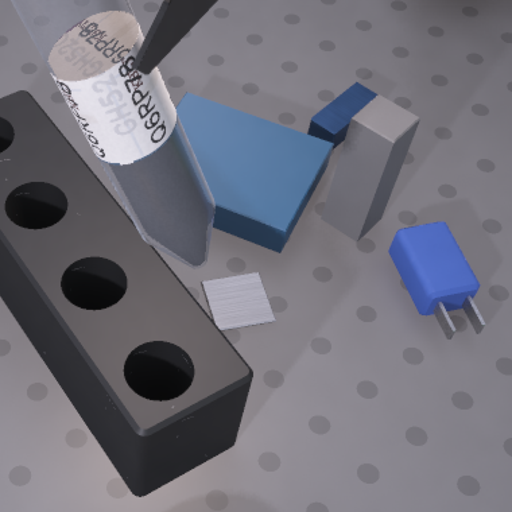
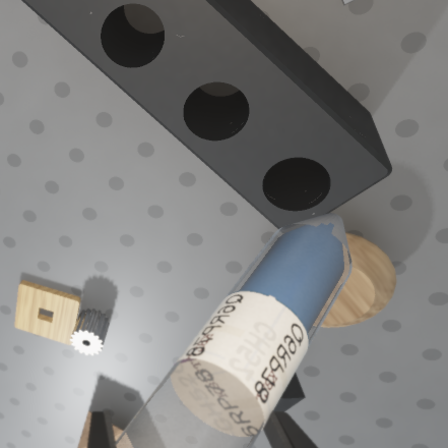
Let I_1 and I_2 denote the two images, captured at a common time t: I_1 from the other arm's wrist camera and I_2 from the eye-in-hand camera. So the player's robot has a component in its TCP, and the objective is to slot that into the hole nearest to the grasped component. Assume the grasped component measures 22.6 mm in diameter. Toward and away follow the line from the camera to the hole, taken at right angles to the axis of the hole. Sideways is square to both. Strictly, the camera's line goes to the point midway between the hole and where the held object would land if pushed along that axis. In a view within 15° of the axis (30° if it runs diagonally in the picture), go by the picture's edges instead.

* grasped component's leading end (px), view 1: (198, 261)
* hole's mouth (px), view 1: (159, 370)
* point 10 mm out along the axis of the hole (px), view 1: (160, 354)
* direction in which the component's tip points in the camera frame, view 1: [0.38, 0.50, 0.78]
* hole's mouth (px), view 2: (295, 184)
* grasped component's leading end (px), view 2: (332, 220)
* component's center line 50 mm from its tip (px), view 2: (266, 320)
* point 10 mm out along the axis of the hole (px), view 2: (297, 198)
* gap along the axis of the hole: 44.6 mm
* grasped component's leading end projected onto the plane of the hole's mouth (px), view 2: (320, 156)
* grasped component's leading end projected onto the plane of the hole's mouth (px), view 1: (187, 344)

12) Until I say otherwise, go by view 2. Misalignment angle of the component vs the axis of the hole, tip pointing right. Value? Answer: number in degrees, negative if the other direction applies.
23

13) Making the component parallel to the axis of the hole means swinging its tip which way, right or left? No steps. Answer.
left

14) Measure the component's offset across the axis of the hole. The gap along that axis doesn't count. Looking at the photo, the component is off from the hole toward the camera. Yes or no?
Yes

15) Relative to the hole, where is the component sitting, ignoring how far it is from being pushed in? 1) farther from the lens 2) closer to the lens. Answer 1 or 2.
2
